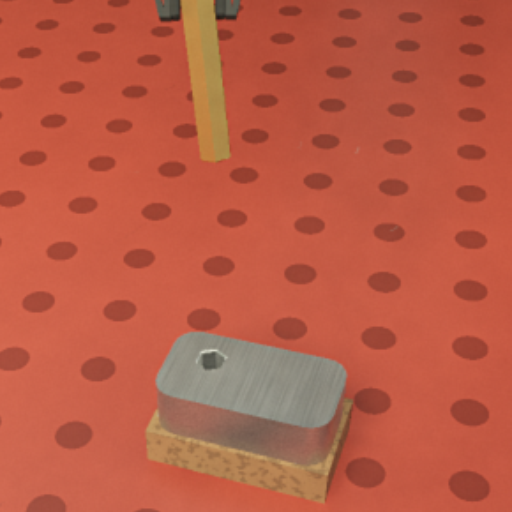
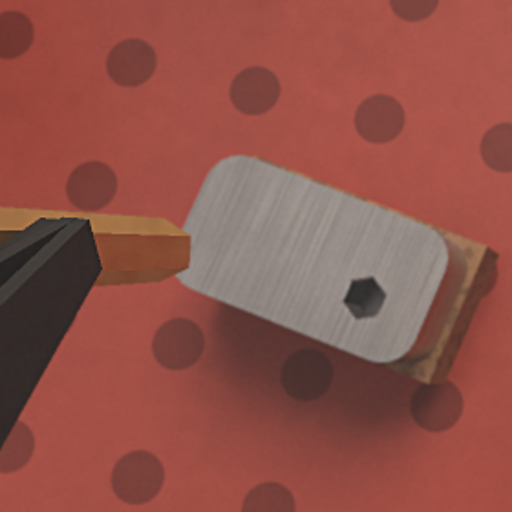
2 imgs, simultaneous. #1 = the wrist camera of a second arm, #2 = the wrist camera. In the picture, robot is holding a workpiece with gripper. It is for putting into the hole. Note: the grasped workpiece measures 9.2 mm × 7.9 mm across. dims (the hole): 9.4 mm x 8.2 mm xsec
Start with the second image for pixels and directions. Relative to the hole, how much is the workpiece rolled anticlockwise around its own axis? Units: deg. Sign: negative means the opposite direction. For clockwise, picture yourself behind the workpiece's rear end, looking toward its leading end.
18
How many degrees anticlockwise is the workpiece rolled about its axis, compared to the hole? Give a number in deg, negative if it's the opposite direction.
18
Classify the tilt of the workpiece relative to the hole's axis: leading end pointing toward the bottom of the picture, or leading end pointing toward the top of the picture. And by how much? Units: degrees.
up, 7 degrees
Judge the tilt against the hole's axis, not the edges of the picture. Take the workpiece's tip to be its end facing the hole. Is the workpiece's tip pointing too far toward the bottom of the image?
No
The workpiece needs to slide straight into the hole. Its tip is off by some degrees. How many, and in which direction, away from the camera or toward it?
7 degrees, away from the camera.
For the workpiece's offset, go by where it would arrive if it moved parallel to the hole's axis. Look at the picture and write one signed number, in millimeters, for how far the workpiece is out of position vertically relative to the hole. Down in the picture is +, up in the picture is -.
+0.8 mm
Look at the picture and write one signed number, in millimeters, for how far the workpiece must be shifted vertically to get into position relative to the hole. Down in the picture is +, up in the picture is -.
-0.8 mm
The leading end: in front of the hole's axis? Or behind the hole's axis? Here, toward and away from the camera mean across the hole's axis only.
behind
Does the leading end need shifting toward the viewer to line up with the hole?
yes
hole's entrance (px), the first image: x=211, y=359
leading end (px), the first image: x=216, y=156
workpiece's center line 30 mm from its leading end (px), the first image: x=203, y=45
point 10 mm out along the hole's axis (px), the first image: x=210, y=336
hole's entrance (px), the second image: x=363, y=298
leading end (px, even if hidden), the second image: x=163, y=250
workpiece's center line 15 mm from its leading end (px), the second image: x=109, y=250
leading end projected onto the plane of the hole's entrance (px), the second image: x=352, y=299
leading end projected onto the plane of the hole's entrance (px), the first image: x=218, y=358
